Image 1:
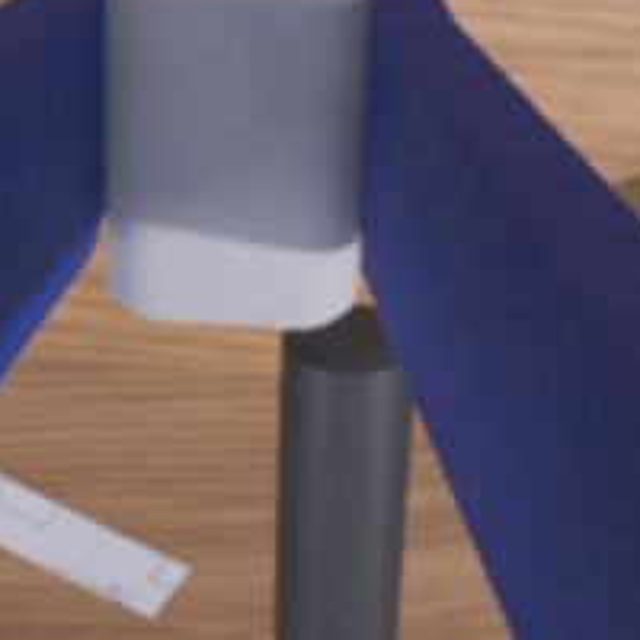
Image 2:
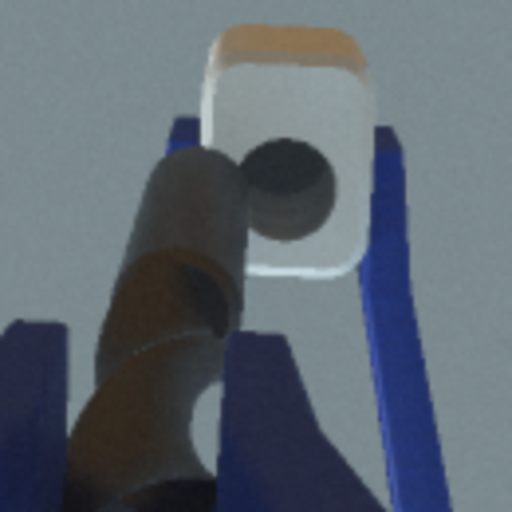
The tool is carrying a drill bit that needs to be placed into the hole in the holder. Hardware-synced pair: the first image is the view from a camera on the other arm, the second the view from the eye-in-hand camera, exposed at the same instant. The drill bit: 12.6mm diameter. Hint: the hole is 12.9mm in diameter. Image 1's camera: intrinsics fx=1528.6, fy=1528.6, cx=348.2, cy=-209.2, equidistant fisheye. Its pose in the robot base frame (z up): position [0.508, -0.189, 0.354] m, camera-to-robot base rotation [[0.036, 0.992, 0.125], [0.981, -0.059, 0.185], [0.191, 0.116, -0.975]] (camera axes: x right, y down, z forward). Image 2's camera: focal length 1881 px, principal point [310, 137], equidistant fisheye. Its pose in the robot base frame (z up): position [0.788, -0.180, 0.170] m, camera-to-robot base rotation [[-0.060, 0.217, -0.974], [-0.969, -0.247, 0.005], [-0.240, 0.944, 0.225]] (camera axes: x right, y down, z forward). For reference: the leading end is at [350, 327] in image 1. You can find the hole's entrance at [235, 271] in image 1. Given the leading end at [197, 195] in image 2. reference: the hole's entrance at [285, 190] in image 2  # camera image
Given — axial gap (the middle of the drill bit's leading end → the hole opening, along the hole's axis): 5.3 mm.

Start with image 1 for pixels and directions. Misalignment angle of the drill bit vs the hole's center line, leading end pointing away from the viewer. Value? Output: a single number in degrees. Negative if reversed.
1
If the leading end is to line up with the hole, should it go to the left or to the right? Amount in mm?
Left, 10.5 mm
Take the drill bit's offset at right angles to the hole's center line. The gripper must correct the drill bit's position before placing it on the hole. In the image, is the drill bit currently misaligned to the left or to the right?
To the right
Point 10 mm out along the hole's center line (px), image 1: [233, 365]
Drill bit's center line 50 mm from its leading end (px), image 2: [175, 315]
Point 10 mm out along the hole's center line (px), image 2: [285, 207]
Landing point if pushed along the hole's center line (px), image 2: [199, 186]
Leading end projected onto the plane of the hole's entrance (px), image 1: [353, 277]
